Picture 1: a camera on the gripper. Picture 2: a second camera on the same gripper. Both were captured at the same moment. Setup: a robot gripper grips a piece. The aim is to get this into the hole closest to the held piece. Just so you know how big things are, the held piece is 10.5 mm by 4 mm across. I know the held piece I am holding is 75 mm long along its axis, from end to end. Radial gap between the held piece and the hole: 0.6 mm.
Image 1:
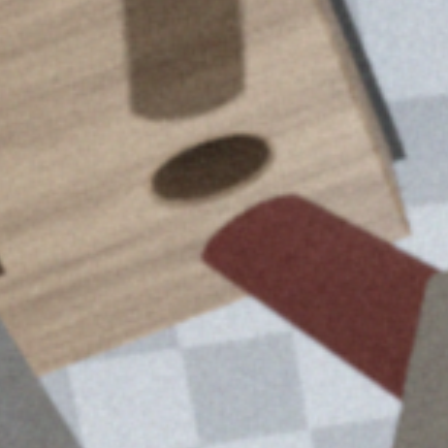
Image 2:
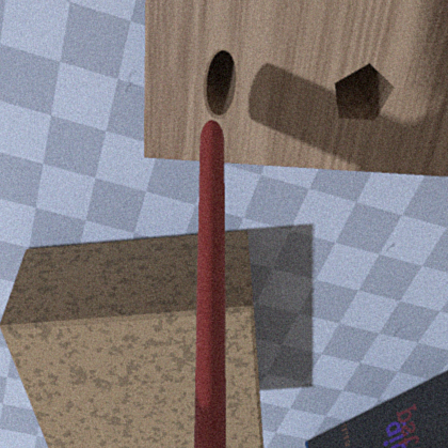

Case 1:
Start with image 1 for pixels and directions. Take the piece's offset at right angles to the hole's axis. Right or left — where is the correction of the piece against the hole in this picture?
Left

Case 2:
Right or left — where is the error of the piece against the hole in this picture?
Right

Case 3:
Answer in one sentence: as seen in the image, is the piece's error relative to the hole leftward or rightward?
Its error is rightward.

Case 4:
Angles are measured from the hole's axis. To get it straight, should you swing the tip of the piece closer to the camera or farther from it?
closer

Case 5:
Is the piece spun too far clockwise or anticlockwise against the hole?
anticlockwise

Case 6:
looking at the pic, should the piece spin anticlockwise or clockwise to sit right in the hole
clockwise

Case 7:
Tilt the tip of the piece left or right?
Right

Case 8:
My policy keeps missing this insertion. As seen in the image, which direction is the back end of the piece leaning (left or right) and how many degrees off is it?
Right, 17.7 degrees

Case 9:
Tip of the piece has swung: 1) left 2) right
1
